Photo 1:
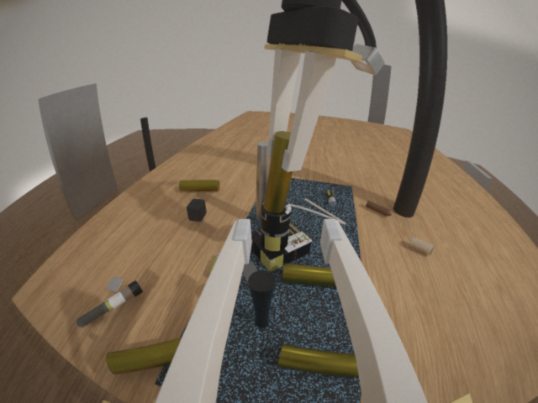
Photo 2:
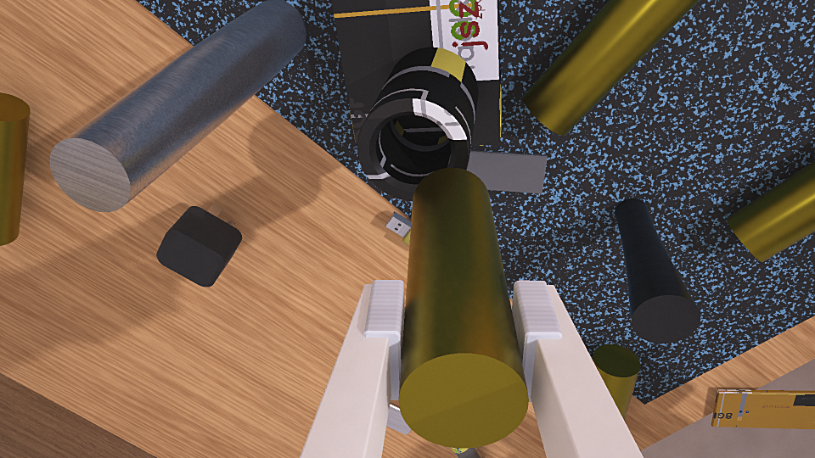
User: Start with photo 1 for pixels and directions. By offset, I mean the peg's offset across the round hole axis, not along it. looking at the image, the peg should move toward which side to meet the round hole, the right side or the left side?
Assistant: the right side
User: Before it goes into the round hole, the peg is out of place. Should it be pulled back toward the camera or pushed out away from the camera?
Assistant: Pushed out
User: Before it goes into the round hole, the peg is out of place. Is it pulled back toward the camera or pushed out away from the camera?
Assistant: Pulled back
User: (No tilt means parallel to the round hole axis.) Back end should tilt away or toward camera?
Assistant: away
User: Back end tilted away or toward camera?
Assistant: toward
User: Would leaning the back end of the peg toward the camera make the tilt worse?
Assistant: Yes
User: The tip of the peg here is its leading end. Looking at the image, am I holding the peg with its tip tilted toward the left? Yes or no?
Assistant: Yes
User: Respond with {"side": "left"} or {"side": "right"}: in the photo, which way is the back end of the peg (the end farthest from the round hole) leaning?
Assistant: {"side": "right"}
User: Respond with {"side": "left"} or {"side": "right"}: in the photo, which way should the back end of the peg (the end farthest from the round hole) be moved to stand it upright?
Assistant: {"side": "left"}
